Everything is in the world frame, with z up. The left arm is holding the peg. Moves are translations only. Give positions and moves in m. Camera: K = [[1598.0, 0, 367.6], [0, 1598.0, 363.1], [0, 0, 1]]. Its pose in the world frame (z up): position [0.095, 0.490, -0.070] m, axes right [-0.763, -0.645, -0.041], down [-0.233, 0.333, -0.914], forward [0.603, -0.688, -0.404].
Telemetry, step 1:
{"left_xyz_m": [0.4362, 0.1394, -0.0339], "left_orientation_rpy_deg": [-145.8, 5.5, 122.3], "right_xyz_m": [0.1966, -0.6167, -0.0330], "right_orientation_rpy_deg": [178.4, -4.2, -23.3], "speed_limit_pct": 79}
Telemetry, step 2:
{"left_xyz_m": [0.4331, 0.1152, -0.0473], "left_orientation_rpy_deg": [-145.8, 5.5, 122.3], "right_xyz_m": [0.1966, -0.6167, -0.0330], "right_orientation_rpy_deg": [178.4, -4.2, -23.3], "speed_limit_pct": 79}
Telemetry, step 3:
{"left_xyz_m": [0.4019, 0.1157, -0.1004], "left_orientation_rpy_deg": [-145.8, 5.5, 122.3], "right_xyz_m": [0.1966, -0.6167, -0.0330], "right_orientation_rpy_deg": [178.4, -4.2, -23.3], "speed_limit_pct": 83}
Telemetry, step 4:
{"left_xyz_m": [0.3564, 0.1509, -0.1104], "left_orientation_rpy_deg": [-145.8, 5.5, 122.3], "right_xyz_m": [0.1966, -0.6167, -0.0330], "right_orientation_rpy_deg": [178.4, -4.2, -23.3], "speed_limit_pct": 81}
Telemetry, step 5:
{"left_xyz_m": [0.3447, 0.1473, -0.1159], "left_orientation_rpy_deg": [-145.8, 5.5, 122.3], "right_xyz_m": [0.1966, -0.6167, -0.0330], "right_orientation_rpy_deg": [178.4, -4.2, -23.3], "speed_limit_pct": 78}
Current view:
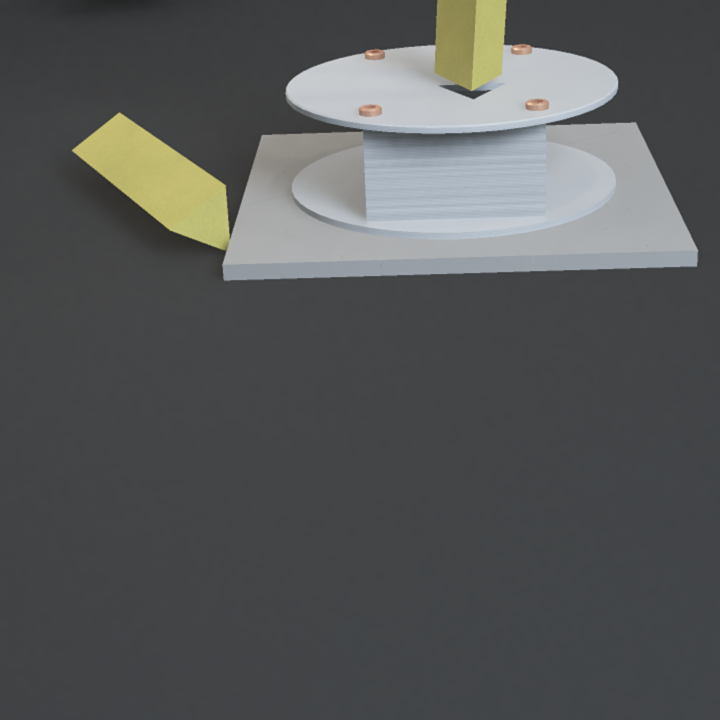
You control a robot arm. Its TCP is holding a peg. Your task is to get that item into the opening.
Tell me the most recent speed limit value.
78%

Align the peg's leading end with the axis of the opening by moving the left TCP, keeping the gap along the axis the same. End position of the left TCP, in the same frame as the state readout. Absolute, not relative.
[0.3428, 0.1486, -0.1159]
